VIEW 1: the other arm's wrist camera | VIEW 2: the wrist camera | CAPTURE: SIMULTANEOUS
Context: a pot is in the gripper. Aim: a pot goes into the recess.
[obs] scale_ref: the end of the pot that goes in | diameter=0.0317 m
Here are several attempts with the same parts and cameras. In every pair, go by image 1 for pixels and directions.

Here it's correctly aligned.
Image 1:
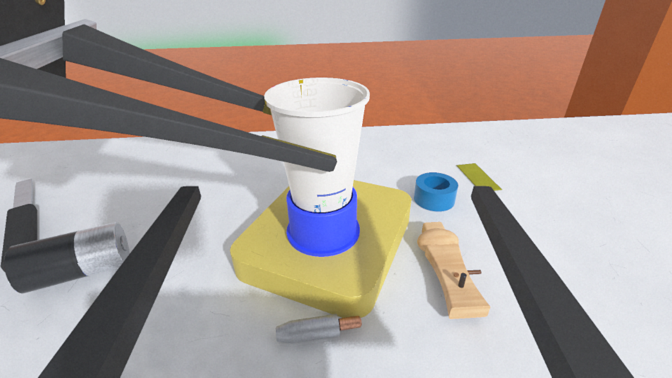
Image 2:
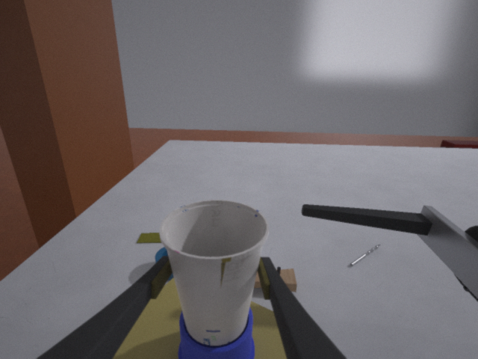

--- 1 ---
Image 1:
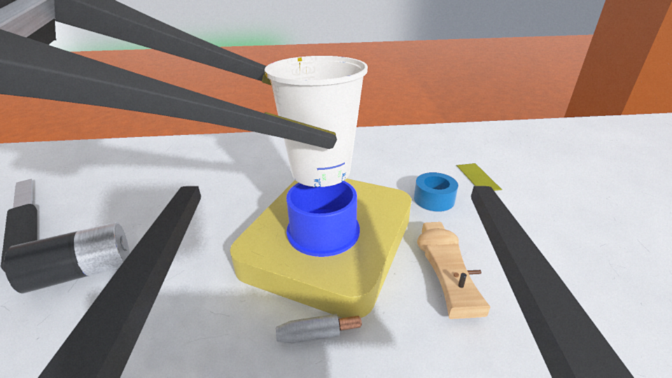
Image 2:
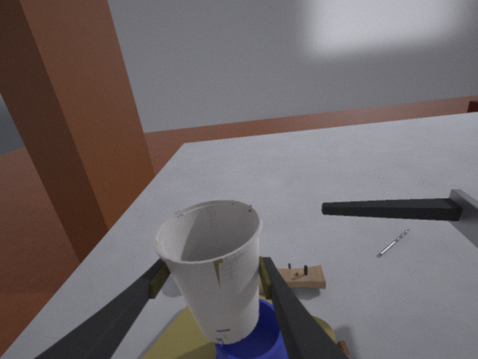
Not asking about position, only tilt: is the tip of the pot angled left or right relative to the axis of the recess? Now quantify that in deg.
0°
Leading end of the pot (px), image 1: [321, 171]
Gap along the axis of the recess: 9.1 mm

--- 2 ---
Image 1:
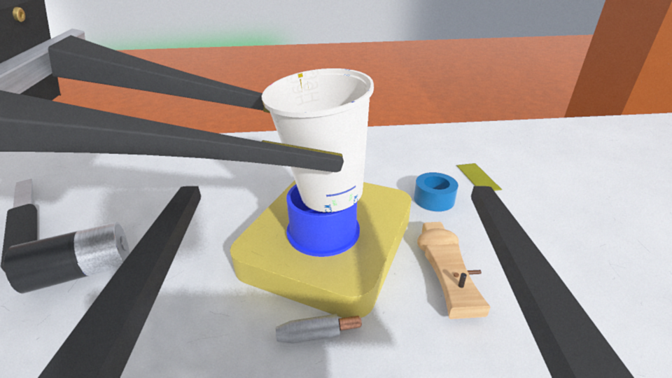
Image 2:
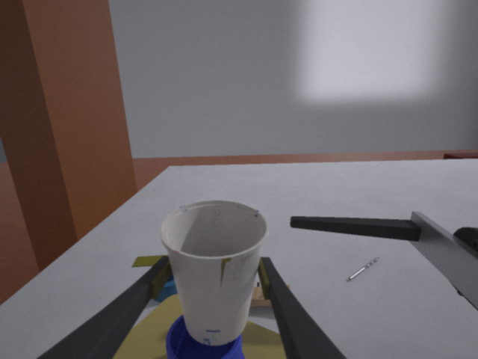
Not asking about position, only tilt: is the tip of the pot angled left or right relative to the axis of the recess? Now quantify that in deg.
Right, 5°
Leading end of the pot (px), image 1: [331, 191]
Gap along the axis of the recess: 5.6 mm

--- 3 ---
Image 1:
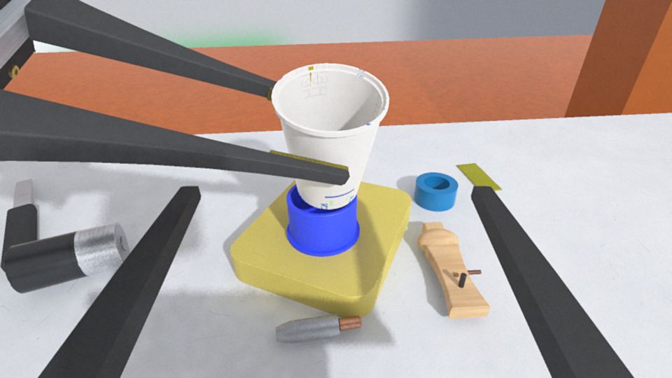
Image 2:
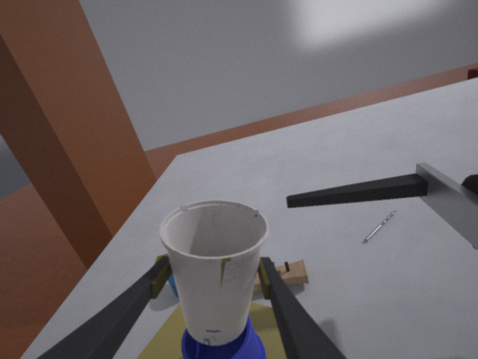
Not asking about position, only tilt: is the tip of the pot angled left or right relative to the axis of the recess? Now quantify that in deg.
Left, 2°
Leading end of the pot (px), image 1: [327, 185]
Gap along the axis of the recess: 7.4 mm

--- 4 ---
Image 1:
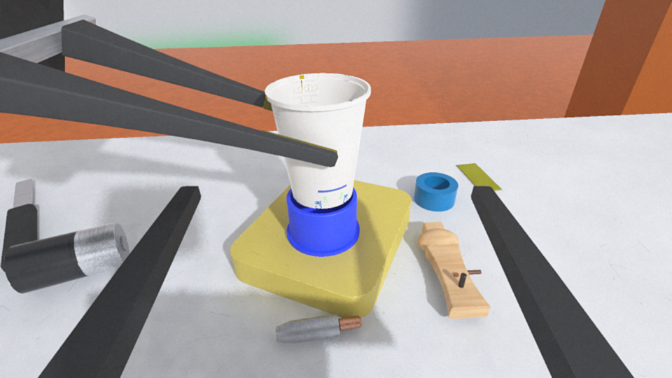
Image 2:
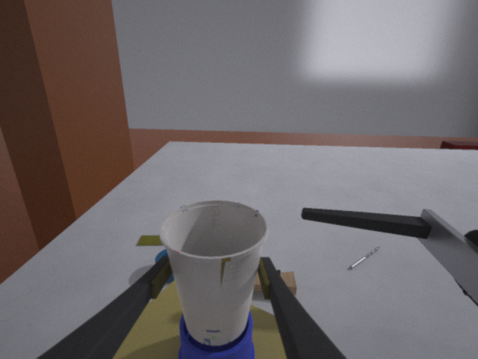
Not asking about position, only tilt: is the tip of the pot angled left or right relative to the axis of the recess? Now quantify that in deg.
0°
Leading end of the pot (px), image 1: [322, 190]
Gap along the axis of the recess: 2.4 mm
